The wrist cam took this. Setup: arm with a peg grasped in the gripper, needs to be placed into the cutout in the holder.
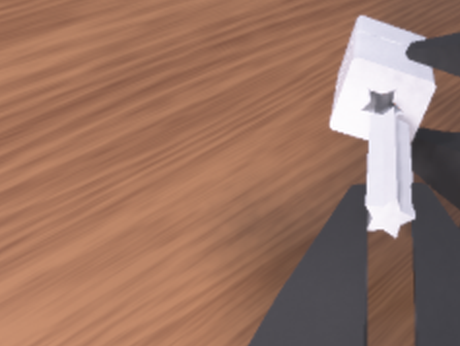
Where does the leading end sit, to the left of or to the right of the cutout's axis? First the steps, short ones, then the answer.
Leading end at (387, 124), cutout at (381, 106)
Gap along the axis ≈ 9.3 mm
Pushed straight in, it lands at (387, 107)
Its miss has a component of 5.5 px to the right
Scale that way ≈ 3.59 px/mm
Offset = 5.5 / 3.59 = 1.5 mm
Final answer: right
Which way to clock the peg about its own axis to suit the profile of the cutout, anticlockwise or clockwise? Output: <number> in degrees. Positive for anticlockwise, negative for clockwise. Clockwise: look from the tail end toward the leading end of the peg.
-19
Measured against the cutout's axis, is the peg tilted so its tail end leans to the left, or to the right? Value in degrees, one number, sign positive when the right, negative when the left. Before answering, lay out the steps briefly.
Leading end at (387, 124)
30 mm back along its center line: (387, 191)
If it were straight, that would be at (387, 191)
The difference has a component of 0.0 px to the left
At about 4.53 px/mm, that's 0.0 / 4.53 = 0.0 mm
Its tail end leans asin(0.0 / 30) = 0° that way
Final answer: 0
